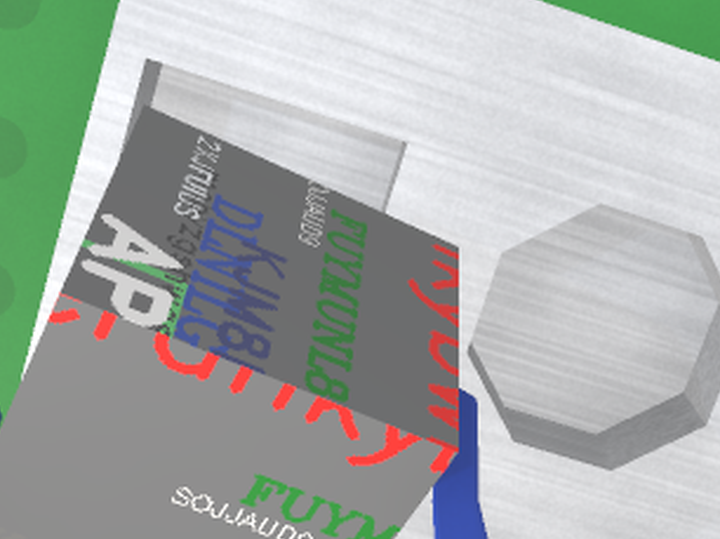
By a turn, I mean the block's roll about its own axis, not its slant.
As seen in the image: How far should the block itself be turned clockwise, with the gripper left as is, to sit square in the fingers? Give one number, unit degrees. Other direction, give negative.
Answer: -30
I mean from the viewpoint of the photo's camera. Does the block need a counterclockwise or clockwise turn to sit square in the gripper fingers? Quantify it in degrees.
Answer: Counterclockwise, 30°
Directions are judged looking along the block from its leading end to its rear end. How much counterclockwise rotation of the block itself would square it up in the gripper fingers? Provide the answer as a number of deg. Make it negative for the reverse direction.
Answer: -30
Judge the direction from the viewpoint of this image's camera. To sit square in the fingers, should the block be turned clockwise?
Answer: No
